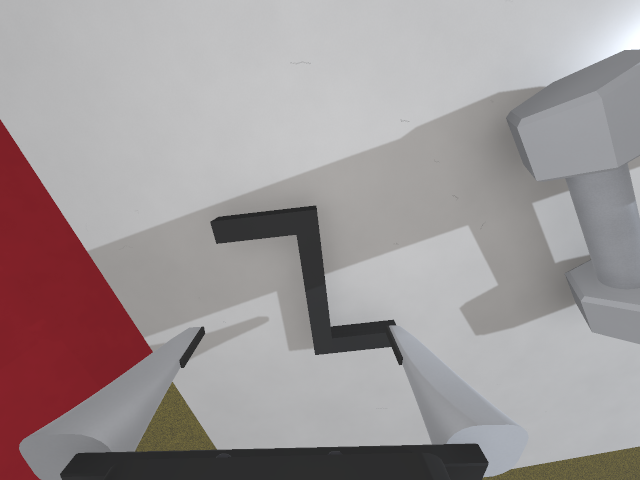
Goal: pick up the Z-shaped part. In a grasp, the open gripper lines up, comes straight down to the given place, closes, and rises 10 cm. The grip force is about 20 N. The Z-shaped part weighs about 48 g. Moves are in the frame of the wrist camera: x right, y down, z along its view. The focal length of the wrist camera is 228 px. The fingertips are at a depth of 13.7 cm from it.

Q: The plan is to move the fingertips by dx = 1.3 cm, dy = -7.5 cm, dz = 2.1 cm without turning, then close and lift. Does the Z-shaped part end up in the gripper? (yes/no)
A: no
